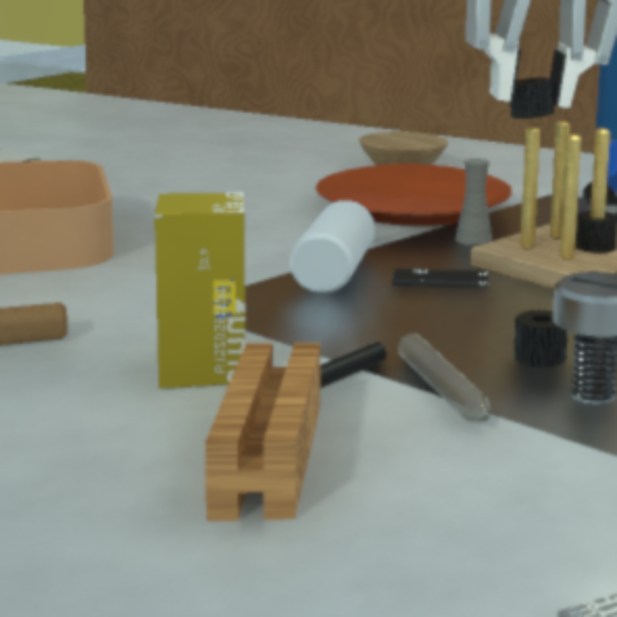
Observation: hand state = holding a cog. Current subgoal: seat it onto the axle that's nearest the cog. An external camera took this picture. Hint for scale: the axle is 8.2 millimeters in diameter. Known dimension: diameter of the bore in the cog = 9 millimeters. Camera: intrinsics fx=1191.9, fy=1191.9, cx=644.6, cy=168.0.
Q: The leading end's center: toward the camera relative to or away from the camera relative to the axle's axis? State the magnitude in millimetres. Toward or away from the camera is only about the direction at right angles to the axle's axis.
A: Can't tell exactly from this view: probably between 1.0 mm away and 26.0 mm away. A closer look or another angle would help.
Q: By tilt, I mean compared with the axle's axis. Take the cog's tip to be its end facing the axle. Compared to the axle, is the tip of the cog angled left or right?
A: Right.
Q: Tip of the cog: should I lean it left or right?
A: Left.
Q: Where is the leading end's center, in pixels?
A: [532, 114]
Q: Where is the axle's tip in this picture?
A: [533, 127]
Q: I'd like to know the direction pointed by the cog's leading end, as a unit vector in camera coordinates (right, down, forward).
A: [0.08, 0.97, 0.23]
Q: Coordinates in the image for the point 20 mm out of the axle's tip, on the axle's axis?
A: [534, 92]
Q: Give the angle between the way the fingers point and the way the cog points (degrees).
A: 14.5
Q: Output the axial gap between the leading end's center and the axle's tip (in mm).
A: 6.7
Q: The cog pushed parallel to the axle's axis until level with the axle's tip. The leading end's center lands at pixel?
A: [532, 126]
